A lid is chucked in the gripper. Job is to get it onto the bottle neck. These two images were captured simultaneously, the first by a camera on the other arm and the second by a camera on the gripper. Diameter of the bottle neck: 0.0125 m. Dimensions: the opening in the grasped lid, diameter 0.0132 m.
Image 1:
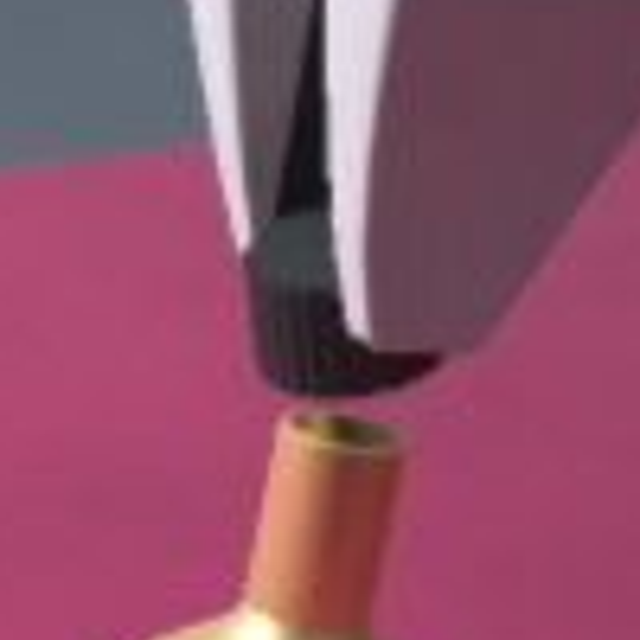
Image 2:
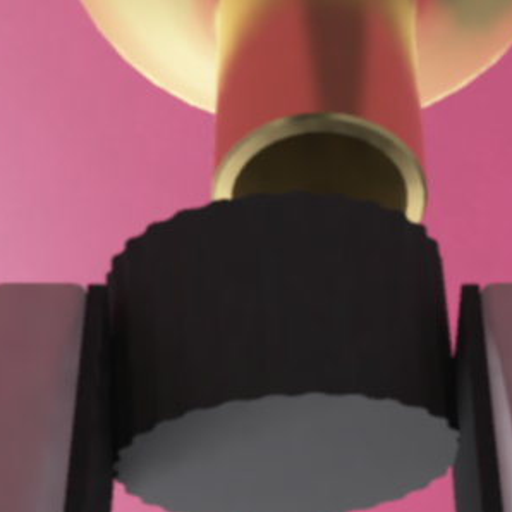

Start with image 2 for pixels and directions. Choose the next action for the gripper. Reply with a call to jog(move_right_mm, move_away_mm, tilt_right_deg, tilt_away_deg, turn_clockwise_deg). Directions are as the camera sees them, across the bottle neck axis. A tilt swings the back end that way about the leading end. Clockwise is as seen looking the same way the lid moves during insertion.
jog(2.6, 0.5, -4, -20, 0)
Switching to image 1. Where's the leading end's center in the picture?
(352, 353)
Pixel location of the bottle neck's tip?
(345, 430)
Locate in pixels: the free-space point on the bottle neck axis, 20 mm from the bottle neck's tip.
(388, 221)
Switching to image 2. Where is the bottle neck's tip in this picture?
(319, 202)
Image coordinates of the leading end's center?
(274, 276)
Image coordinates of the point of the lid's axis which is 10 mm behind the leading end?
(287, 446)
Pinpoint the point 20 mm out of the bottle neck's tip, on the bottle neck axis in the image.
(324, 465)
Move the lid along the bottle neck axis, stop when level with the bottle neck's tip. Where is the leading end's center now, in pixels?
(274, 195)
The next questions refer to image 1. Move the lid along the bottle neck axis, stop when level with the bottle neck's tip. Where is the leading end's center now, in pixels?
(338, 421)
